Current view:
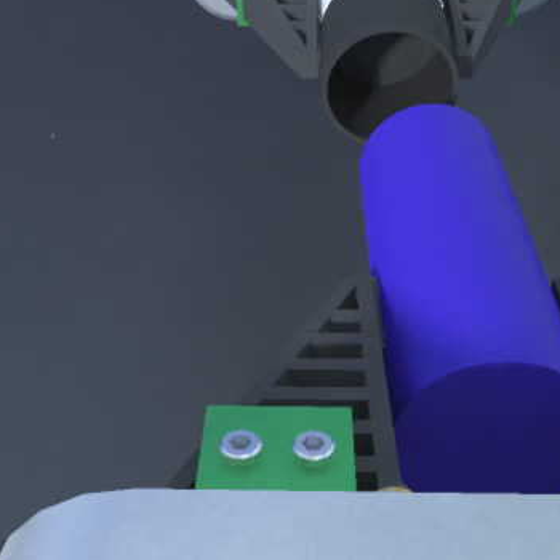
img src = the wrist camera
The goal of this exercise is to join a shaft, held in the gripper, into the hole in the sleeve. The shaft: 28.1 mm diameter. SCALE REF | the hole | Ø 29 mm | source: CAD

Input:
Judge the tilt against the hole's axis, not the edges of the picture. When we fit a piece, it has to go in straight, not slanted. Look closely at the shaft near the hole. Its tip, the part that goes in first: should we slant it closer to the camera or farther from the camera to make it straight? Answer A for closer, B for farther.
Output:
A

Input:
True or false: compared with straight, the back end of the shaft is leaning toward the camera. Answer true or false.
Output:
true

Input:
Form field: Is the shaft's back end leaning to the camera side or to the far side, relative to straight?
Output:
The back end leans 8° to the camera side.

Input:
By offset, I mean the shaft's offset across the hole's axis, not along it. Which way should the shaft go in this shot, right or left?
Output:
It should go left.

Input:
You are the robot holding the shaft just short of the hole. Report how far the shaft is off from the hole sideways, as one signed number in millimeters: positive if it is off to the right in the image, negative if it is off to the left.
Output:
+5.8 mm

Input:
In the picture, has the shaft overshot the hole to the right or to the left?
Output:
It has overshot to the right.

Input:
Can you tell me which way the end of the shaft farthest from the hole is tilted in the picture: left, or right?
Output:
Right
